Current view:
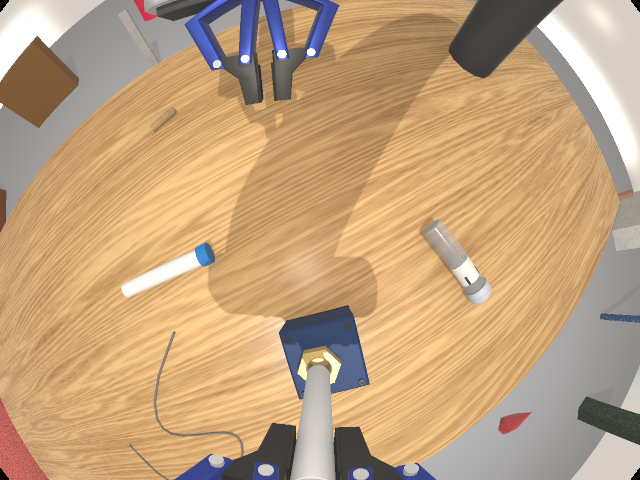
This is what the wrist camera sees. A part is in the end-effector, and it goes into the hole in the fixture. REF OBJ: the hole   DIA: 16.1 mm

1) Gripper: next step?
It's lined up and straight, so push it straight in.
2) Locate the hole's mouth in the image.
[319, 369]
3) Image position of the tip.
[318, 375]
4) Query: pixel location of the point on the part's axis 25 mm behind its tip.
[317, 393]
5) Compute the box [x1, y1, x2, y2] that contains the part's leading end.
[307, 365, 329, 384]
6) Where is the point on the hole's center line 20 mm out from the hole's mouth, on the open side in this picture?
[318, 382]
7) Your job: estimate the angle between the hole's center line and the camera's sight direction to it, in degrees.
24.4
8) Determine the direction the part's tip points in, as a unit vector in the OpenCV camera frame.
[0.01, 0.10, 0.99]
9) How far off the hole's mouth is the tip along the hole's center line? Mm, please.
9.8 mm
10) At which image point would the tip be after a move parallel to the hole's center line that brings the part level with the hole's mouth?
[318, 368]
